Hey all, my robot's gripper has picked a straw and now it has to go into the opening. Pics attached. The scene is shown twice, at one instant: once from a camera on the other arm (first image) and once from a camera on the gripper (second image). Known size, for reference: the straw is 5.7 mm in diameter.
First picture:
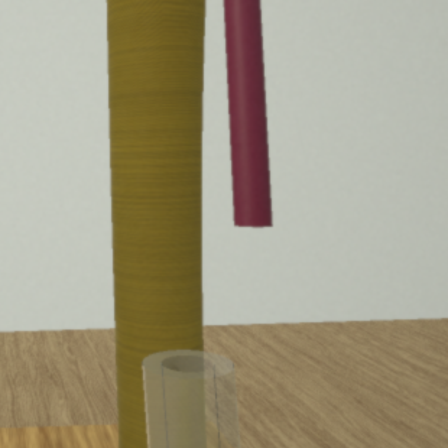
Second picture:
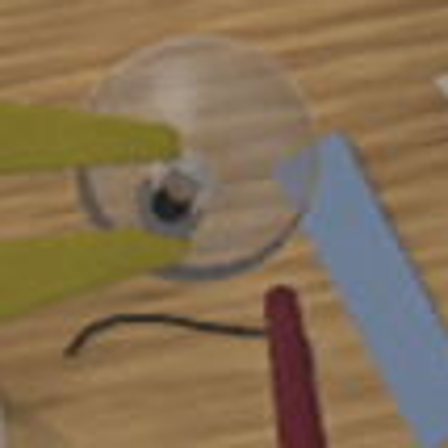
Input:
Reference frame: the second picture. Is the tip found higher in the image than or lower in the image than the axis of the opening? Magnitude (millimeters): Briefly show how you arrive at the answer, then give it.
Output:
Tip at (281, 301), opening at (170, 204)
Gap along the axis ≈ 15.3 mm
Pushed straight in, it lands at (282, 284)
Its miss has a component of 80.2 px toward the bottom of the picture
Scale that way ≈ 5.95 px/mm
Offset = 80.2 / 5.95 = 13.5 mm
Final answer: Lower, 13.5 mm
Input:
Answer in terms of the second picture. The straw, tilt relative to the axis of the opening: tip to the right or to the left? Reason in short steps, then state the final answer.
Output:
Tip at (281, 301)
50 mm back along its center line: (294, 389)
If it were straight, that would be at (275, 375)
The difference has a component of 18.6 px to the right
At about 7.73 px/mm, that's 18.6 / 7.73 = 2.4 mm
Its tail end leans asin(2.4 / 50) = 3° that way, so its tip points to the left
Final answer: Left
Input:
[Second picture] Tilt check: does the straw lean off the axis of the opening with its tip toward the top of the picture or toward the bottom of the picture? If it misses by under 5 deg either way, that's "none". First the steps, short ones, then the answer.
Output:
Tip at (281, 301)
50 mm back along its center line: (294, 389)
If it were straight, that would be at (275, 375)
The difference has a component of 14.5 px toward the bottom of the picture
At about 7.58 px/mm, that's 14.5 / 7.58 = 1.9 mm
Its tail end leans asin(1.9 / 50) = 2° that way, so its tip points toward the top of the picture
Final answer: none
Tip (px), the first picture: (253, 225)
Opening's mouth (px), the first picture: (187, 363)
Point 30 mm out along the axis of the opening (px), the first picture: (171, 136)
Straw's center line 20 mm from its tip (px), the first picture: (246, 100)
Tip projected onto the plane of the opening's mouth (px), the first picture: (261, 324)
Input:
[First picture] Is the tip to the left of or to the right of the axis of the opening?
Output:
Right
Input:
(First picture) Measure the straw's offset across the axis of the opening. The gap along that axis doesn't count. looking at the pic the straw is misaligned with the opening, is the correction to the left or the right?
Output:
to the left
